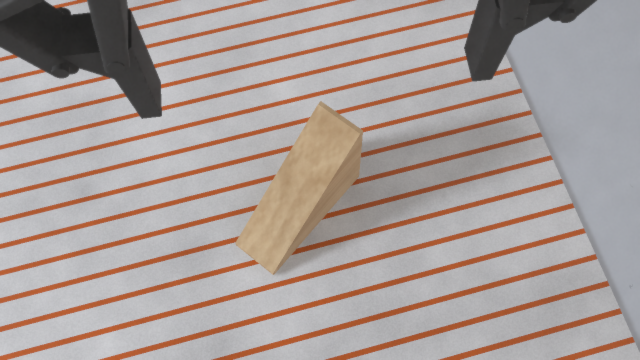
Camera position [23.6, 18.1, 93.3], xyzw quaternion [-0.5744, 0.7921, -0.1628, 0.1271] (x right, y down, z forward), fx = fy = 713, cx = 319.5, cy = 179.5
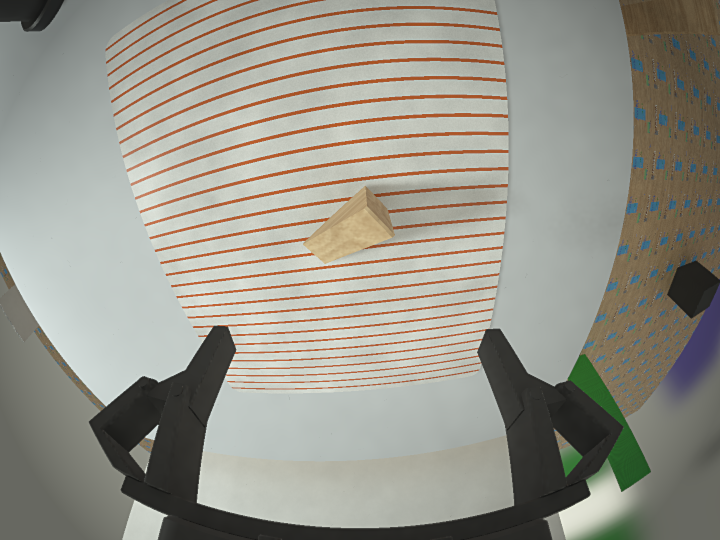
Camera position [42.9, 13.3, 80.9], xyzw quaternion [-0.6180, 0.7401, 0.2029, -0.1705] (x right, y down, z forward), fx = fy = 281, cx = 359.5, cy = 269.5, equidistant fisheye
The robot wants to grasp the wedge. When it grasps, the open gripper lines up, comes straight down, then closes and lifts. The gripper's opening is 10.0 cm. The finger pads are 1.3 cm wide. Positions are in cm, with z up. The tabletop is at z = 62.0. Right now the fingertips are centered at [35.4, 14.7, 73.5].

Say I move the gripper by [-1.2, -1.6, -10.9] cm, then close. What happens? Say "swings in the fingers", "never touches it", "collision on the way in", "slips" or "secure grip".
collision on the way in

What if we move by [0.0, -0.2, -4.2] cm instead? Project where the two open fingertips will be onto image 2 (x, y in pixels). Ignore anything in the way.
[264, 280] and [458, 283]

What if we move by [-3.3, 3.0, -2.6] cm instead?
[229, 352] and [406, 359]
